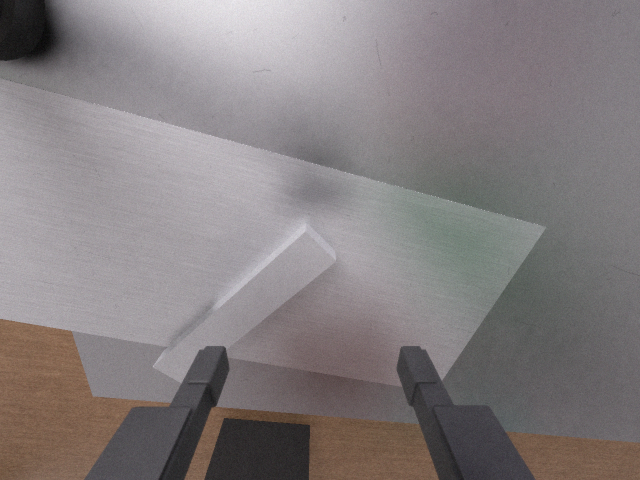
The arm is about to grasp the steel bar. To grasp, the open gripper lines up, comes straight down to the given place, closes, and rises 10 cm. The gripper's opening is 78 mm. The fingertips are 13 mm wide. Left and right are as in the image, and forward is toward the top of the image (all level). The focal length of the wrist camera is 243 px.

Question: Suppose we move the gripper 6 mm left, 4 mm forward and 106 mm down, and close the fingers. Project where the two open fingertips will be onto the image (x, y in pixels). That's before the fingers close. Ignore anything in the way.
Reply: (260, 248) and (352, 249)

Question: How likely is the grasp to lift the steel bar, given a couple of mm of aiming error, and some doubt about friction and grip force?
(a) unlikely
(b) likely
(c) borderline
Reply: a

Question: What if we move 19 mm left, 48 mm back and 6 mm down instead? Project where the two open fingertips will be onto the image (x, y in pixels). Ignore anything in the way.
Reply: (210, 410) and (349, 409)

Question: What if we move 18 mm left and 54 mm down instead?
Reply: (227, 288) and (346, 289)
